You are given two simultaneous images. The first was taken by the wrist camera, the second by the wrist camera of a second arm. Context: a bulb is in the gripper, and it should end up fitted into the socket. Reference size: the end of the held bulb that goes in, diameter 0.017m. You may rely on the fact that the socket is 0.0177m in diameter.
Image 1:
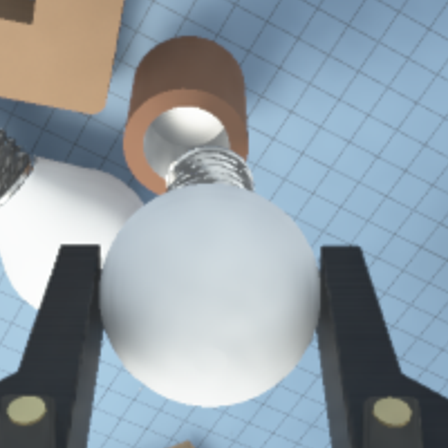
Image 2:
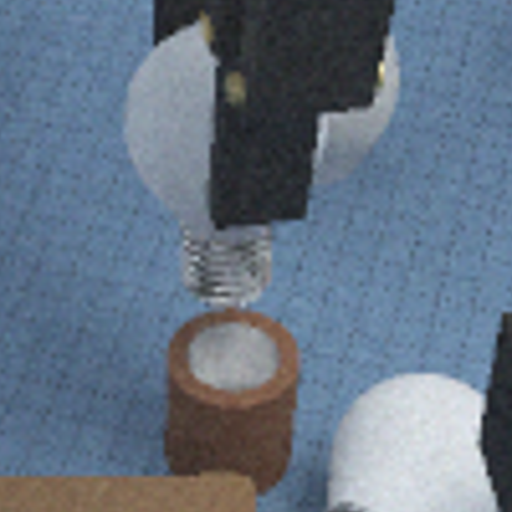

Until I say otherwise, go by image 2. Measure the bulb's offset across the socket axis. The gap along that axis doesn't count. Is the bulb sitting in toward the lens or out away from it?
out
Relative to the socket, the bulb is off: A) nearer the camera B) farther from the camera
B
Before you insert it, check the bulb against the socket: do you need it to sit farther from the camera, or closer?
Closer
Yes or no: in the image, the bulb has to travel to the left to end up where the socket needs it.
No
